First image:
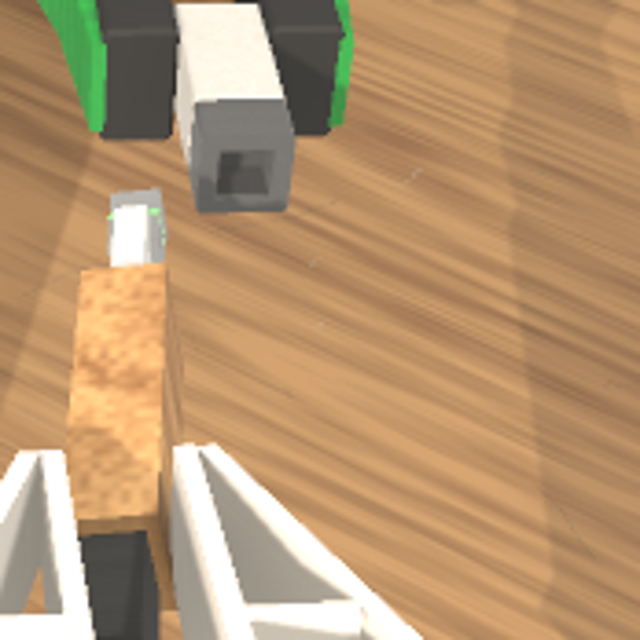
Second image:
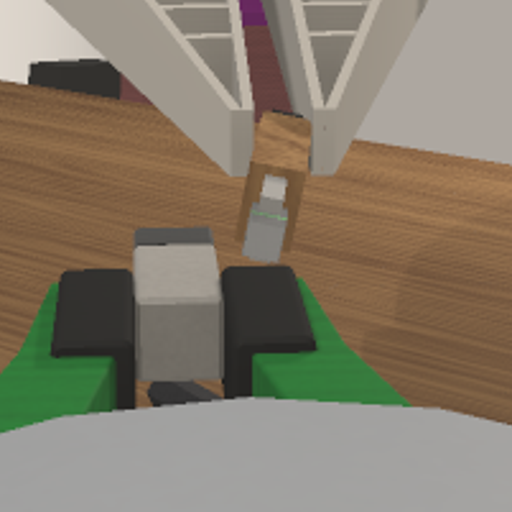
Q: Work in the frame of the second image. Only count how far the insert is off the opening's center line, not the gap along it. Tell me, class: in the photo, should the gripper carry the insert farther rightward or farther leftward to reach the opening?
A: It should carry it farther leftward.
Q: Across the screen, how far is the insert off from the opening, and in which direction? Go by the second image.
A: 11 mm to the right
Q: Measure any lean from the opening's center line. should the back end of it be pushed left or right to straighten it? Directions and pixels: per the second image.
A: left
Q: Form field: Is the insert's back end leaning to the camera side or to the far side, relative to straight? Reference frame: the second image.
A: The back end leans 2° to the far side.
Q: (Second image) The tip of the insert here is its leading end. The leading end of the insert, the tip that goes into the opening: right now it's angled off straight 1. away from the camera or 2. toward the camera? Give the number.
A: 2
